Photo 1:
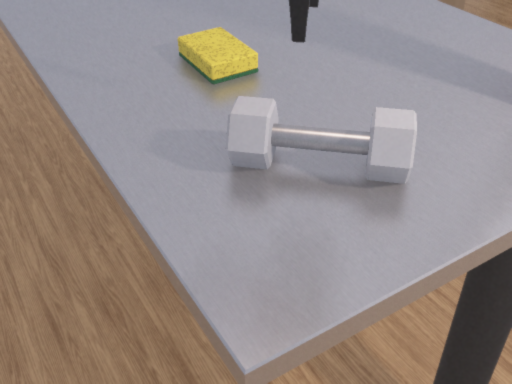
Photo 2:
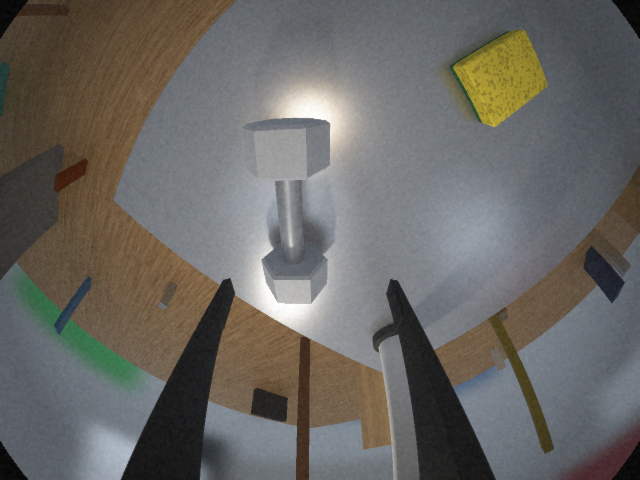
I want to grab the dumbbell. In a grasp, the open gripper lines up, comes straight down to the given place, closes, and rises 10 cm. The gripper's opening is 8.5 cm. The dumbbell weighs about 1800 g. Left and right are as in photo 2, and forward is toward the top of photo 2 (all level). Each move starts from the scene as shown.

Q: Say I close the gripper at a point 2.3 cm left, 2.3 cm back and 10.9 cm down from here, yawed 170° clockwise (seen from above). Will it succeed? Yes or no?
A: No

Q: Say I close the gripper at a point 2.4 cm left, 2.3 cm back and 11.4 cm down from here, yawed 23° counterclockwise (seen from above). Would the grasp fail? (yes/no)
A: yes

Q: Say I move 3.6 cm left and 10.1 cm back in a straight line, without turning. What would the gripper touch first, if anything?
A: Nothing
